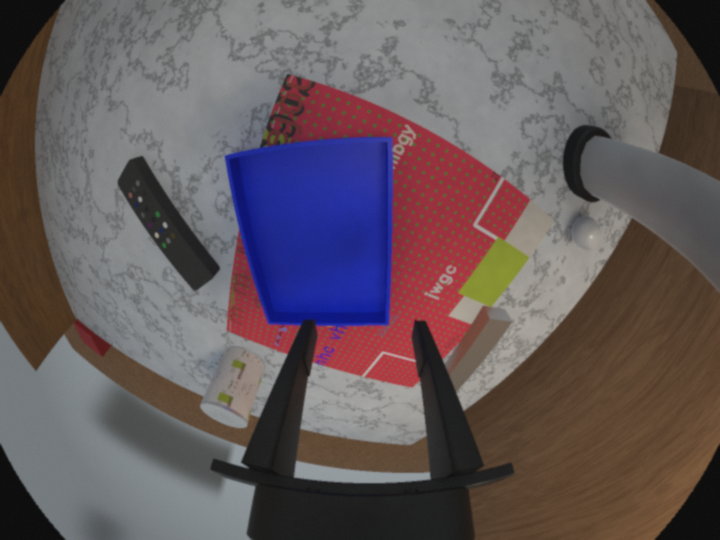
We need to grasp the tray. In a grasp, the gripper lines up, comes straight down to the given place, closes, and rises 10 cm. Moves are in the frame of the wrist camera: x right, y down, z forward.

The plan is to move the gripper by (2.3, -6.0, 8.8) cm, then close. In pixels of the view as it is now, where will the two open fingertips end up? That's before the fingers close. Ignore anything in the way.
(355, 245) and (417, 246)

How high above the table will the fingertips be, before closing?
1.1 cm

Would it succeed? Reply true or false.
true
